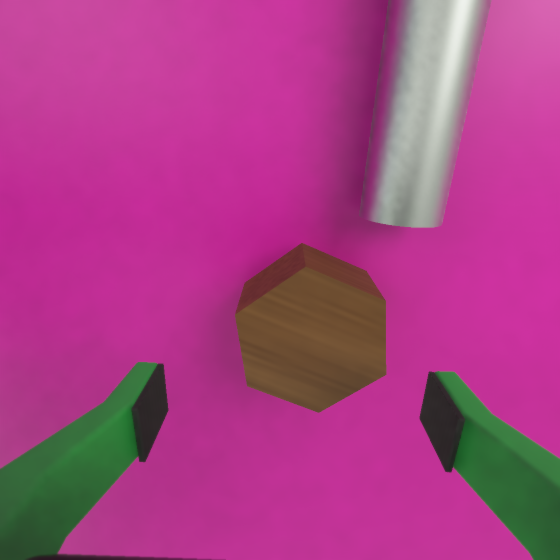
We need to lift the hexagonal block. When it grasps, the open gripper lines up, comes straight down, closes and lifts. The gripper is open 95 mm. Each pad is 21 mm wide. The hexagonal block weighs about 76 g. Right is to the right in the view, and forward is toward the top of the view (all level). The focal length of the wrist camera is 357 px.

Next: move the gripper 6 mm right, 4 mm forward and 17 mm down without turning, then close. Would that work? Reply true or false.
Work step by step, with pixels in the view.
Open fingertips: (193, 353) and (425, 360)
Their height above the table: 46 mm
Way in: clear.
Between the pads: nothing. They close 8 mm short of it.
Answer: false
